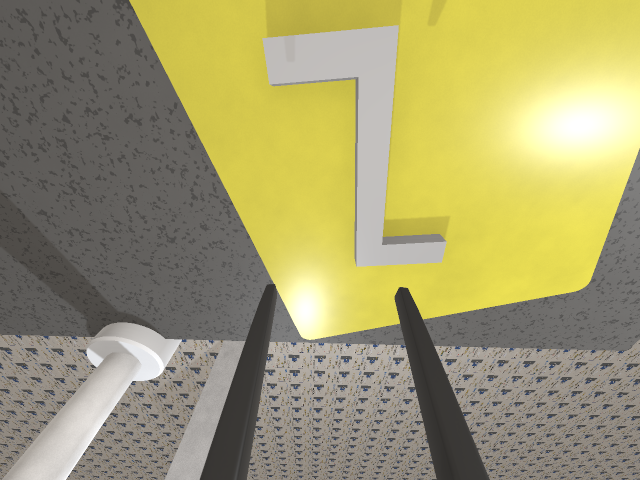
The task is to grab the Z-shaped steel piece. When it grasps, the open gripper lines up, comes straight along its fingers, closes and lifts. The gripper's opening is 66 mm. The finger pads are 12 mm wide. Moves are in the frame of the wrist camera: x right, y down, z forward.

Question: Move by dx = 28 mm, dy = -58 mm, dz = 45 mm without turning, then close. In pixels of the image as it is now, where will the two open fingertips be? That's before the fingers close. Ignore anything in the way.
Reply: [325, 198] and [413, 201]

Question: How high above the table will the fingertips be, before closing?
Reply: 24 mm

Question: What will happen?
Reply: The fingers miss it, and close on air.
